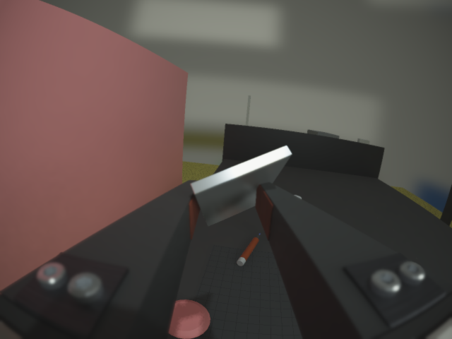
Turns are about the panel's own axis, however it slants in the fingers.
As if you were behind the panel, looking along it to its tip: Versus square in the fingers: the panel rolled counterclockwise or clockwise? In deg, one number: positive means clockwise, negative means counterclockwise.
-25
